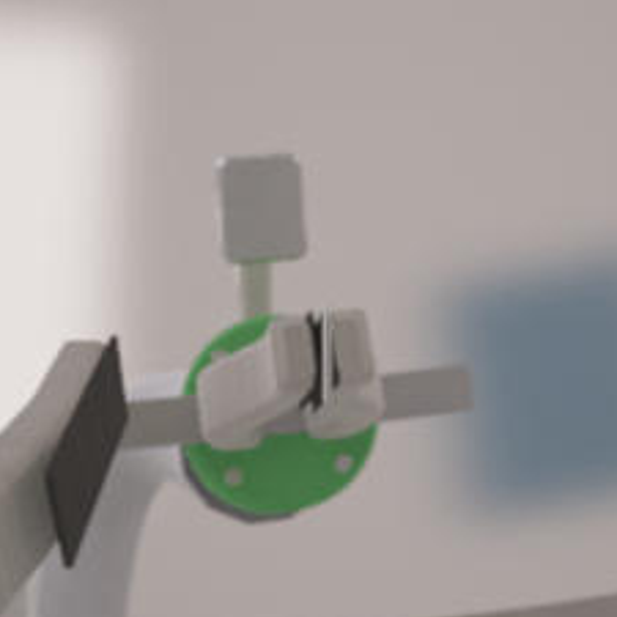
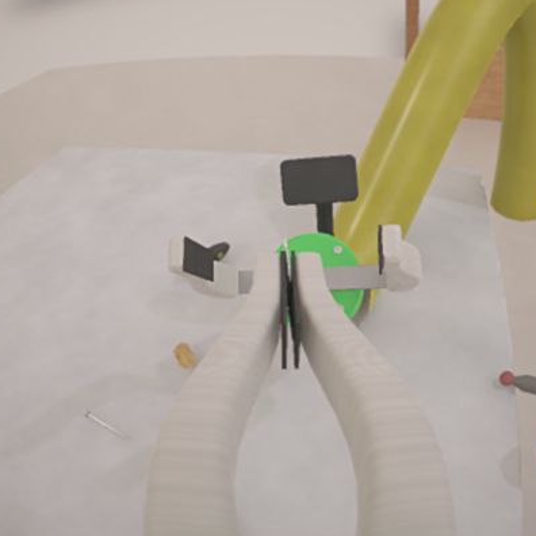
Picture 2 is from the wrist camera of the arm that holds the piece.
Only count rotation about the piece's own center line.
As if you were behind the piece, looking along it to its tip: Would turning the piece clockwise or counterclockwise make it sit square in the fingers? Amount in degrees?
clockwise, 7 deg
